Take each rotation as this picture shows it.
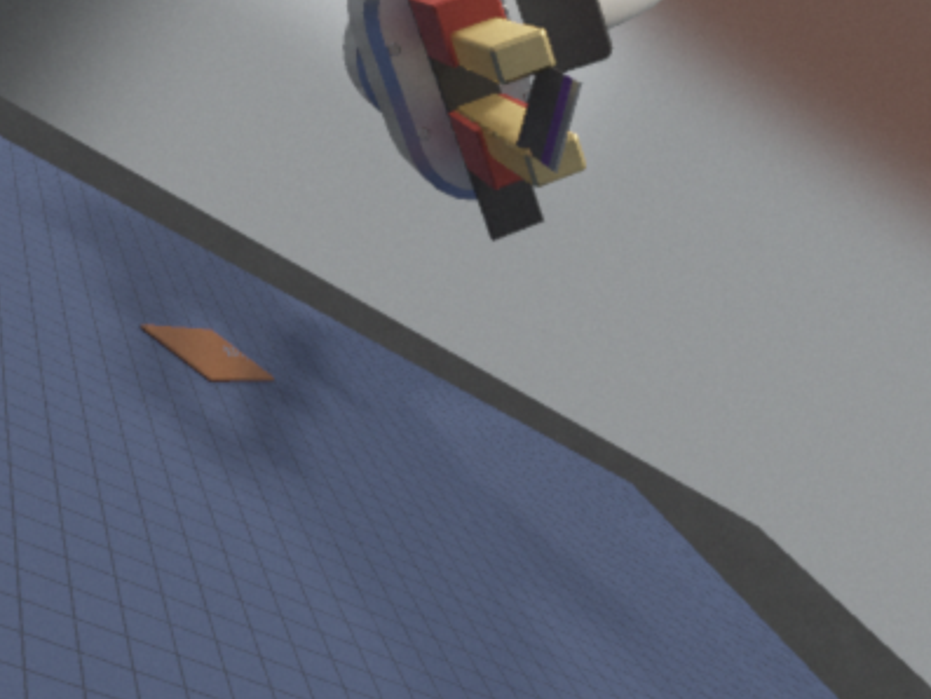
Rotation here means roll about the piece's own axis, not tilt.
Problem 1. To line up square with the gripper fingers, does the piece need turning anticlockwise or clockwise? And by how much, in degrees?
anticlockwise, 31°
